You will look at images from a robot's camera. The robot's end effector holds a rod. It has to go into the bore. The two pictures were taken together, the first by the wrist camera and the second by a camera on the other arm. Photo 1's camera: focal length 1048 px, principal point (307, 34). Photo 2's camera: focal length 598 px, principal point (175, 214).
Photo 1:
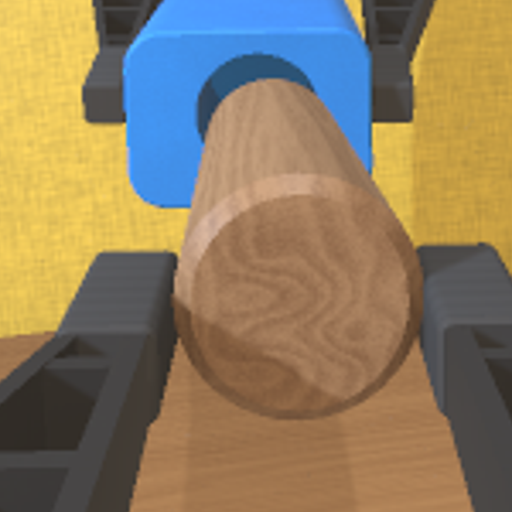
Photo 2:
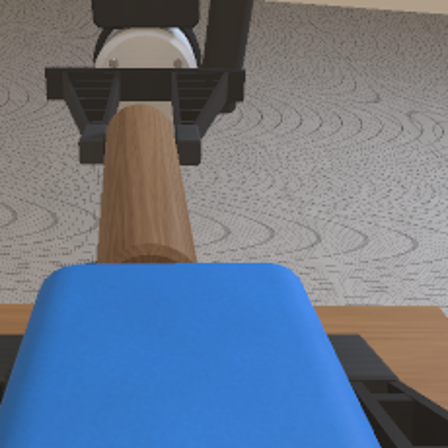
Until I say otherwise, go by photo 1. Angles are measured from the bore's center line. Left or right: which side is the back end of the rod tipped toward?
Right
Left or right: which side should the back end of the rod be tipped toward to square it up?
Left
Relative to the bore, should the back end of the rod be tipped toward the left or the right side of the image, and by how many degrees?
Toward the left side, 2 degrees
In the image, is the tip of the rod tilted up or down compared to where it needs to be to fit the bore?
down
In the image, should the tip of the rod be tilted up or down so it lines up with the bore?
up
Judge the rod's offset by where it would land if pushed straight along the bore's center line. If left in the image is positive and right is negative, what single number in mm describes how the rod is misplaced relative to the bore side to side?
-3 mm
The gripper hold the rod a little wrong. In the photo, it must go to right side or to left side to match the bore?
Left side
